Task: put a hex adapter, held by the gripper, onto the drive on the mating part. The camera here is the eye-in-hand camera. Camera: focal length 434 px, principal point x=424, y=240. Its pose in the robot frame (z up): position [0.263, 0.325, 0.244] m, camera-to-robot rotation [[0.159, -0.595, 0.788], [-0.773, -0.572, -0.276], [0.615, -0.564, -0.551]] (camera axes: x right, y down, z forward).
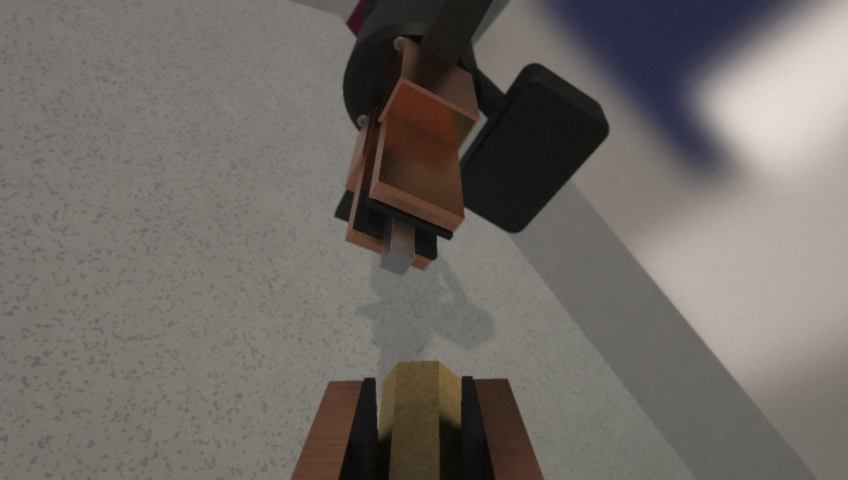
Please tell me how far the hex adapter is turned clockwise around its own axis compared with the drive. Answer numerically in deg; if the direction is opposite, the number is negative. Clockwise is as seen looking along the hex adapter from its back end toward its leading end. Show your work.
Across its leading end, its midline runs from x=389, y=371 to x=452, y=386
Matched to the drive, that would run from x=390, y=369 to x=451, y=387
So it's rolled about 4° anticlockwise
=> -4

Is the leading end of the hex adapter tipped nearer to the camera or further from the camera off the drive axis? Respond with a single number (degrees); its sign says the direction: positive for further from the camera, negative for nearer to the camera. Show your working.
If it were straight, the hex adapter would be seen about 59° from end-on
It's seen about 61° from end-on
Its back end leans 61 - 59 = 2° further from the camera, so its leading end points nearer to the camera
=> -2

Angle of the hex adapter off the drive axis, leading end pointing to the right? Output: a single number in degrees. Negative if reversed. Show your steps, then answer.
Leading end at x=421, y=379
10 mm back along its center line: x=420, y=431
If it were straight, that would be at x=421, y=430
The difference has a component of 0.7 px to the left
At about 5.68 px/mm, that's 0.7 / 5.68 = 0.1 mm
Its back end leans asin(0.1 / 10) = 1° that way, so its leading end points to the right
=> 1

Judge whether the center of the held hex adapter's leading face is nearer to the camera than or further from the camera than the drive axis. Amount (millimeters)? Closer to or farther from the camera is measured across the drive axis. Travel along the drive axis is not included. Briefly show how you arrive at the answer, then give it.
Leading end at x=421, y=379, drive at x=396, y=263
Gap along the axis ≈ 27.9 mm
Pushed straight on, it lands at x=423, y=274
Its miss has a component of 9.9 px further from the camera
Scale that way ≈ 2.95 px/mm
Offset = 9.9 / 2.95 = 3.4 mm
=> 3.4 mm further

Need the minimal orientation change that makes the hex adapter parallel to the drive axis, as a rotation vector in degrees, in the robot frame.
[0, 2, 0]

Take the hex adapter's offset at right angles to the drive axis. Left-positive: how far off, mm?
-6.3 mm

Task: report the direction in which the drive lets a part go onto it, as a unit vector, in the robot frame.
[0.99, 0.17, -0.03]

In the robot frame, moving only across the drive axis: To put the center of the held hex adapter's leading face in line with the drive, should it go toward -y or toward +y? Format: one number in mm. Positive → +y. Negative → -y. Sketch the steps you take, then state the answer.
Move to the right ≈ -6.3 mm, along [0.16, -0.80, 0.57]
Move further from the camera ≈ -3.4 mm, along [0.07, -0.57, -0.82]
y: -6.3 × -0.8 + -3.4 × -0.57 = 7.0 mm
=> 7.0

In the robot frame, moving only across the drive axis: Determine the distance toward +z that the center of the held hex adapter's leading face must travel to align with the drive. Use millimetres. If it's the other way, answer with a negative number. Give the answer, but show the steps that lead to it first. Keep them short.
Move to the right ≈ -6.3 mm, along [0.16, -0.80, 0.57]
Move further from the camera ≈ -3.4 mm, along [0.07, -0.57, -0.82]
z: -6.3 × 0.57 + -3.4 × -0.82 = -0.8 mm
=> -0.8

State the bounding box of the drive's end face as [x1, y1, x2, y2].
[378, 250, 415, 276]

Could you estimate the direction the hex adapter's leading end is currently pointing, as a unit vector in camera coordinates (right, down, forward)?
[0.02, -0.68, 0.73]

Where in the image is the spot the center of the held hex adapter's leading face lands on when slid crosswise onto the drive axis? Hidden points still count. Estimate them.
x=388, y=368
